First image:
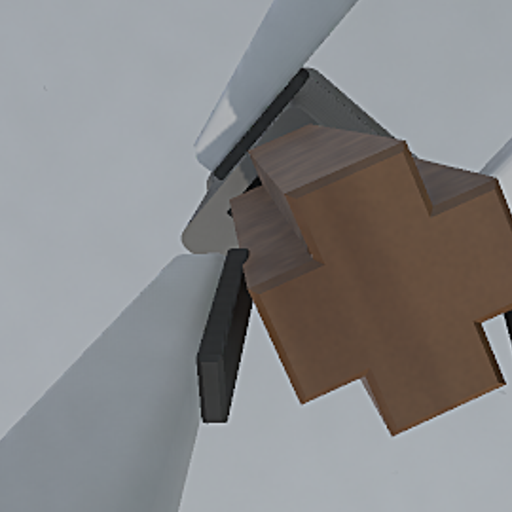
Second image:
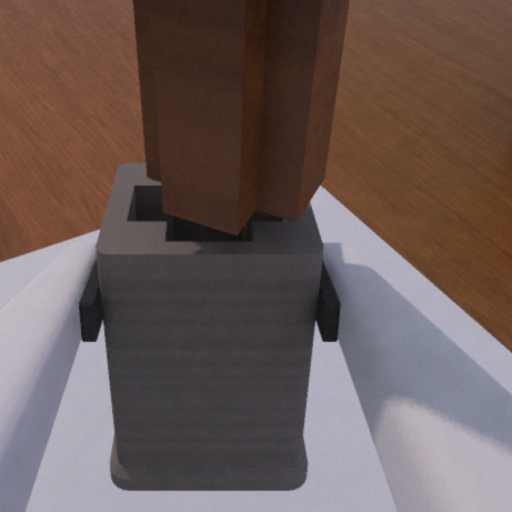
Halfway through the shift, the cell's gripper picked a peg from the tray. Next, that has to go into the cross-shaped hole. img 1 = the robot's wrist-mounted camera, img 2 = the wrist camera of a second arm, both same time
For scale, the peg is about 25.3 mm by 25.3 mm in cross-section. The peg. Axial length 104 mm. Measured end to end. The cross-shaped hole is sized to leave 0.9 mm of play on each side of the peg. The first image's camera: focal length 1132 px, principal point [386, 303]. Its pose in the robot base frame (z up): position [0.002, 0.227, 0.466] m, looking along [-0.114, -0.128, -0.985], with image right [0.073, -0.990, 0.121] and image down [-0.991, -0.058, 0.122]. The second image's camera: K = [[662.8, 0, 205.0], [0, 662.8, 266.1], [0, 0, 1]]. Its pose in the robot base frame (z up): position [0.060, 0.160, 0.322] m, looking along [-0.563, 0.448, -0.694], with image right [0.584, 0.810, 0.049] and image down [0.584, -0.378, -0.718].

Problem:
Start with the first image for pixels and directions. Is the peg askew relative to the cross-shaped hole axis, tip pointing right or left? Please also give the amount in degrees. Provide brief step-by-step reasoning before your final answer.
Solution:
Tip at [306, 201]
50 mm back along its center line: [336, 230]
If it were straight, that would be at [289, 282]
The difference has a component of 47.6 px right
At about 7.15 px/mm, that's 47.6 / 7.15 = 6.7 mm
Its rear end leans asin(6.7 / 50) = 8° that way, so its tip points left
So: left, 8 deg
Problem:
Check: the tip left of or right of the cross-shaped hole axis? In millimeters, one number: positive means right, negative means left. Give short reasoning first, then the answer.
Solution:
Tip at [306, 201], cross-shaped hole at [304, 231]
Gap along the axis ≈ 6.6 mm
Pushed straight in, it lands at [308, 193]
Its miss has a component of 4.4 px right
Scale that way ≈ 5.29 px/mm
Offset = 4.4 / 5.29 = 0.8 mm
So: +0.8
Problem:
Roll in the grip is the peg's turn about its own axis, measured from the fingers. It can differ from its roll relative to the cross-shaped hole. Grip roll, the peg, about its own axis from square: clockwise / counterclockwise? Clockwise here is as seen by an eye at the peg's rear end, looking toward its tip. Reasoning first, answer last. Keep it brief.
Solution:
Across its tip, its midline runs from [246, 228] to [365, 175]
Square in the fingers, that would run from [241, 203] to [371, 199]
So it's rolled about 22° counterclockwise
So: counterclockwise
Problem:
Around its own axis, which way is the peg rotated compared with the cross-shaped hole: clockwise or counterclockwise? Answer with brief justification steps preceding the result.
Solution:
Across its tip, its midline runs from [246, 228] to [365, 175]
Matched to the cross-shaped hole, that would run from [265, 251] to [348, 151]
So it's rolled about 27° clockwise
So: clockwise
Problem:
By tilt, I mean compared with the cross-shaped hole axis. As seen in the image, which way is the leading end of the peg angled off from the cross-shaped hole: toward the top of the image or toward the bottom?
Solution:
bottom
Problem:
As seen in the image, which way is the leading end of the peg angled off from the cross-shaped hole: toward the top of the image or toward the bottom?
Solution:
bottom
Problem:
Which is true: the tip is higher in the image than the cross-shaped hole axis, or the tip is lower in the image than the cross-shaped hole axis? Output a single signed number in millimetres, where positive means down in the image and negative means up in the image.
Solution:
-7.2
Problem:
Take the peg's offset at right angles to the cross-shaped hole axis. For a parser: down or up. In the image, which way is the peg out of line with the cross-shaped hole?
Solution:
up
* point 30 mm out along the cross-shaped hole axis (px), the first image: [295, 276]
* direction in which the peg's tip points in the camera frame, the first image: [-0.15, -0.17, 0.97]
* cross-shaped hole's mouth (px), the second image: [209, 202]
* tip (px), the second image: [235, 181]
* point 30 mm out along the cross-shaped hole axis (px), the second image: [209, 20]
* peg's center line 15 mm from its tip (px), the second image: [238, 96]
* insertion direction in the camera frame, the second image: [0.00, 0.85, 0.53]
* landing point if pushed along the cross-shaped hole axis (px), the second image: [234, 218]
